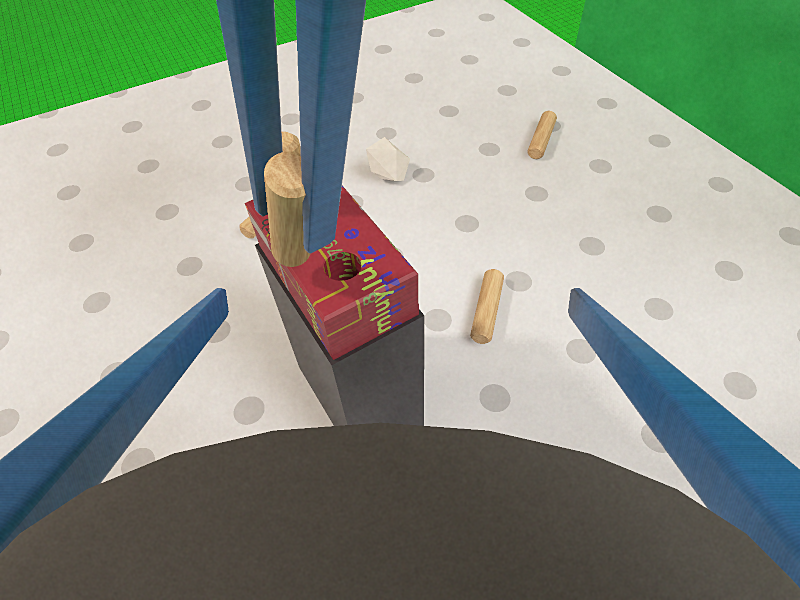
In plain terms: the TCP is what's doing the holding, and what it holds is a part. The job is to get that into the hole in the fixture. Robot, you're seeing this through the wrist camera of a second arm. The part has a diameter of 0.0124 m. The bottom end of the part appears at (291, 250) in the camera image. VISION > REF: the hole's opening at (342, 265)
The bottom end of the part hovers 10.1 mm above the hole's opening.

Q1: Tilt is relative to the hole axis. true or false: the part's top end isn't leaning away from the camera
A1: true
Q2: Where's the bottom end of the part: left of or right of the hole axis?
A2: left
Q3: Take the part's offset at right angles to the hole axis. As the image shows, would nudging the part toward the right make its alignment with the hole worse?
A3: No
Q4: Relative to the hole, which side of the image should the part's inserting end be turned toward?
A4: Right
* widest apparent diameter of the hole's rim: 38 px
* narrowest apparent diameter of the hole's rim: 28 px
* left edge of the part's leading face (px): (277, 252)
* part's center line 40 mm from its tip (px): (291, 190)
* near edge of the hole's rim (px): (346, 279)
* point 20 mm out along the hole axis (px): (334, 222)
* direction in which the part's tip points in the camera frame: [-0.19, 0.28, 0.94]
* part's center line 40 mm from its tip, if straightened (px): (261, 146)
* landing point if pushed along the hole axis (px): (297, 270)
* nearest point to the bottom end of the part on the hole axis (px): (338, 244)
